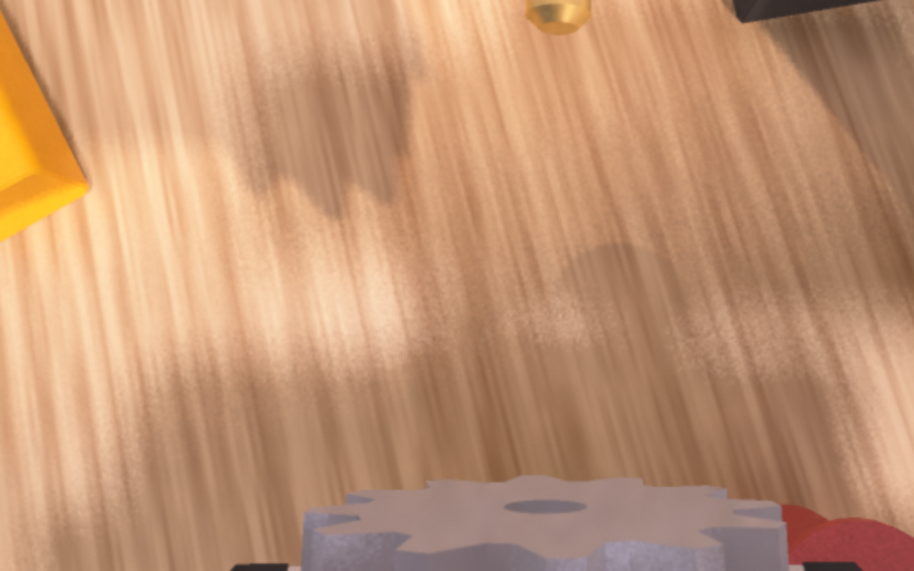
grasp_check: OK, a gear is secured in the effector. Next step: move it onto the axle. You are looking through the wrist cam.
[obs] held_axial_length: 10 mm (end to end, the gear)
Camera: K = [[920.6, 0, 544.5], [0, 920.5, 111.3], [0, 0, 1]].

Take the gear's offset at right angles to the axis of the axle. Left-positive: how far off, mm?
1 mm
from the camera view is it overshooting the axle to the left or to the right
to the left
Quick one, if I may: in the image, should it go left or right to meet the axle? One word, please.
right
